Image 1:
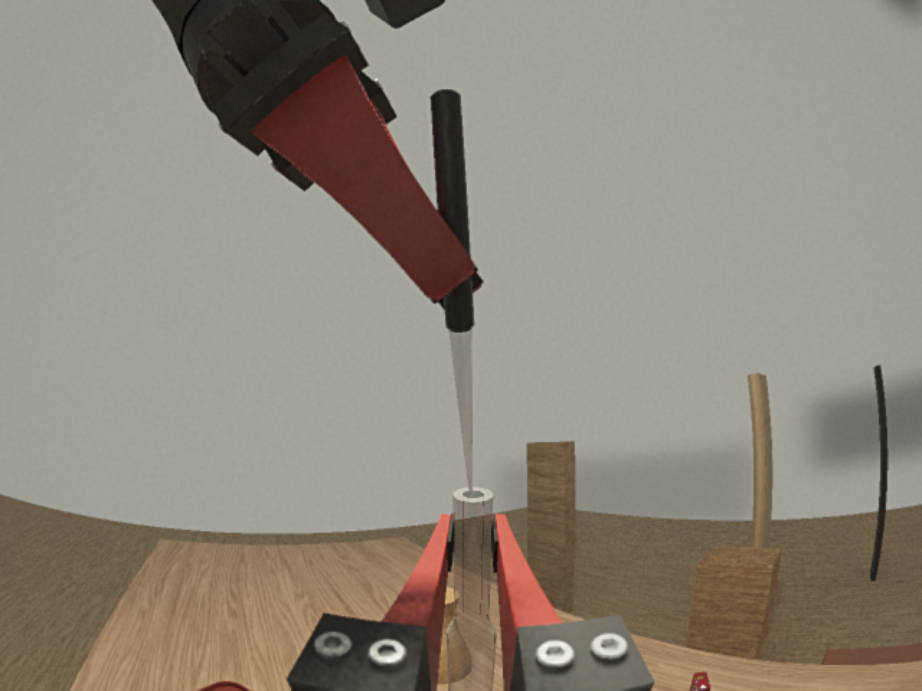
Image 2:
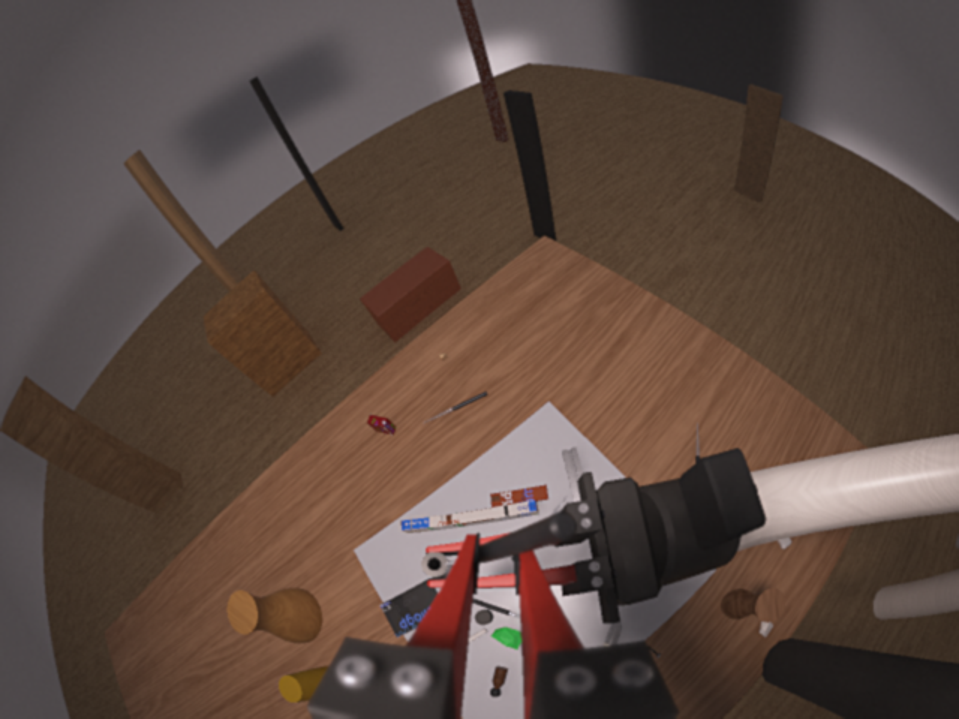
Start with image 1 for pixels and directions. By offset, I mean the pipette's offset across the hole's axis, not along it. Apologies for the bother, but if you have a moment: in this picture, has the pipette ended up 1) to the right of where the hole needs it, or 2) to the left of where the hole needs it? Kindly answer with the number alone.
2
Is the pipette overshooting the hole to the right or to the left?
left
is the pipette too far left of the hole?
yes
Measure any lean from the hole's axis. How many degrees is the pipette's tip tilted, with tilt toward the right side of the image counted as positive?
2.8°
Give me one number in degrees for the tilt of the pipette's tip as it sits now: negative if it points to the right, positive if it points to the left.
-2.8°
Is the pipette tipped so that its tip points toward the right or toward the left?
Its tip points toward the right.
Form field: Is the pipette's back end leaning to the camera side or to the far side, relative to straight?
The back end leans 19.7° to the camera side.
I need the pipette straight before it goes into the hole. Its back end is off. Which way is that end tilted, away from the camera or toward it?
Toward the camera.
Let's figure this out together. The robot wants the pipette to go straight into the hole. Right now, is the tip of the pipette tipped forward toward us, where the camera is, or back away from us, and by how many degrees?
Back away from us, 19.7 degrees.
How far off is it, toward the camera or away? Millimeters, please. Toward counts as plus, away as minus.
+6.3 mm
